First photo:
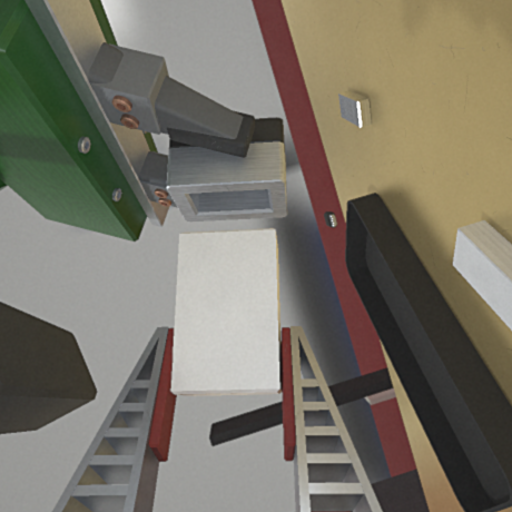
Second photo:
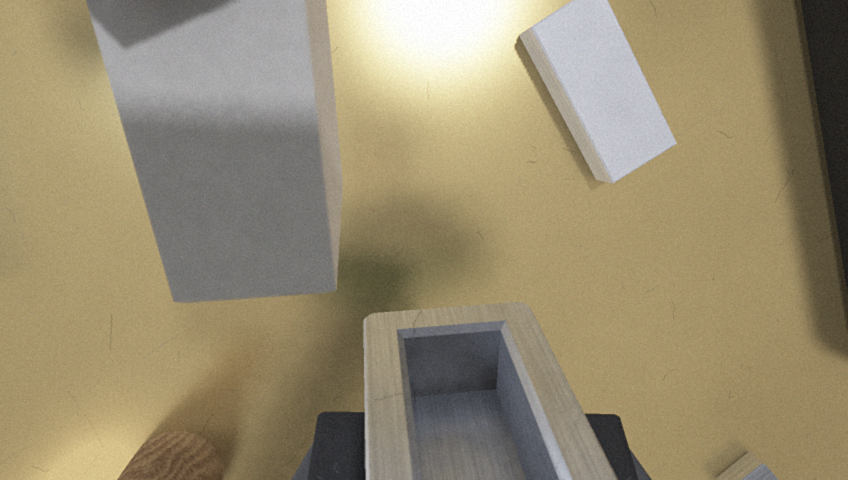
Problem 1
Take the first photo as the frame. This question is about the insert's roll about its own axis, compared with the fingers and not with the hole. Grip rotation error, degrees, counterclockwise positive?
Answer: +4°
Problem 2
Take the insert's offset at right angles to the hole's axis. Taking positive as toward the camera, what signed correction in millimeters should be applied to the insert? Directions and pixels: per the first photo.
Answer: -22 mm
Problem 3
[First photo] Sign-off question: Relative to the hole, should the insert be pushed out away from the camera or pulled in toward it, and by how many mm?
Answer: Out away from the camera, 22 mm
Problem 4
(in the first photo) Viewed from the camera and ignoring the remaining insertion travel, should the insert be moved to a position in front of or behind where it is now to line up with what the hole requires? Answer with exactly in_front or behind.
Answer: behind
